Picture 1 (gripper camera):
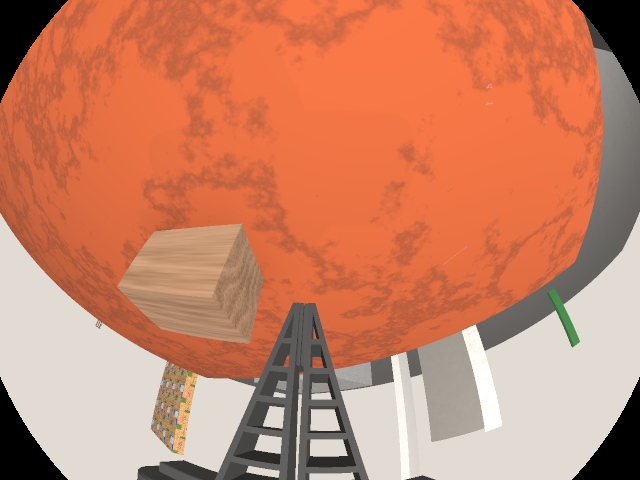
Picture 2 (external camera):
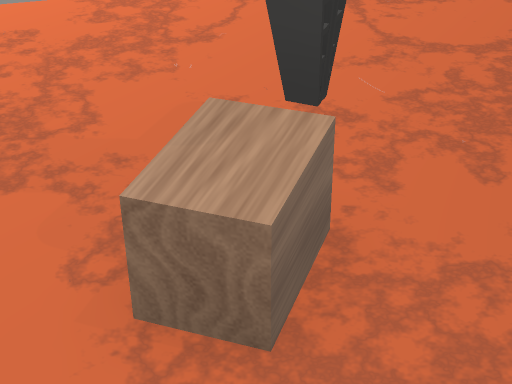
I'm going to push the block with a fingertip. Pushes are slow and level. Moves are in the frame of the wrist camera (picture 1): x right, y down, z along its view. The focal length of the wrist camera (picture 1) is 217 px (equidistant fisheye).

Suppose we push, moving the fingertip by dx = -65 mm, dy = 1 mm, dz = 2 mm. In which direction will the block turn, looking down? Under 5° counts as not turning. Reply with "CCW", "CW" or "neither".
neither

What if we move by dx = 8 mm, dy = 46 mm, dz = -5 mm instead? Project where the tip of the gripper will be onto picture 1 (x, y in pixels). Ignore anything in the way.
(318, 381)

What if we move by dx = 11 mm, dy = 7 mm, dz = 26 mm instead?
(324, 307)
